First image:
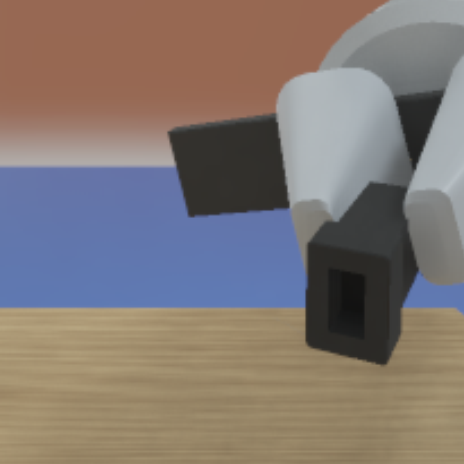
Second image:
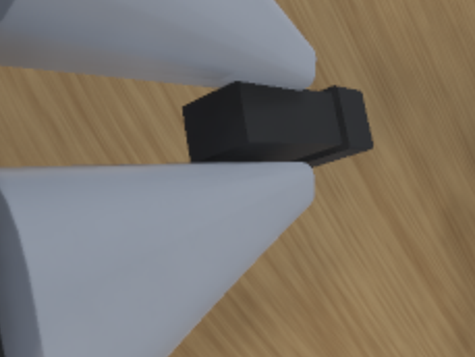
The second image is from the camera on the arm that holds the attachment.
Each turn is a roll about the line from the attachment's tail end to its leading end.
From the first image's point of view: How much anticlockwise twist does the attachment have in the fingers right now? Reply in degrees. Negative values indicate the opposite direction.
-15
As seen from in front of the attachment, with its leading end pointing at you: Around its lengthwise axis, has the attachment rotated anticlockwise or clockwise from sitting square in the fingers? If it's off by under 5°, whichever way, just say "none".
Clockwise
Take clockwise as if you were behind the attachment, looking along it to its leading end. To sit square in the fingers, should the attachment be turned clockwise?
Yes
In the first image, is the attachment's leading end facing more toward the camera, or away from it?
Toward
